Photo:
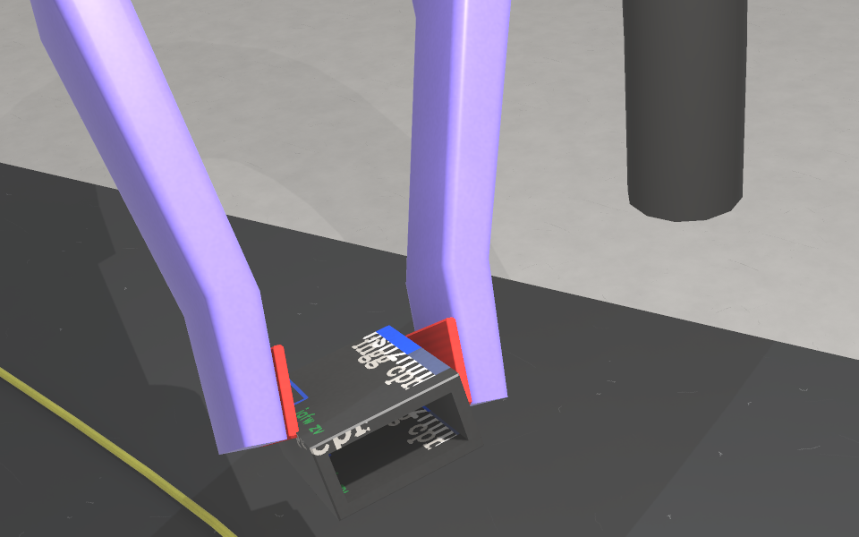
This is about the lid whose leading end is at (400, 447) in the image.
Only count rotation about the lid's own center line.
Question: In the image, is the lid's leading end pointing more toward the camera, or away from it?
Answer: toward

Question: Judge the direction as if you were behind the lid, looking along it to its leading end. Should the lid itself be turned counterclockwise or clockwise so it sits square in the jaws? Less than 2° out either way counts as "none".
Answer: counterclockwise

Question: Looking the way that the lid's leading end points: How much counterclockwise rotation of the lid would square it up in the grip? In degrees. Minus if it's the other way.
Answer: +17.5
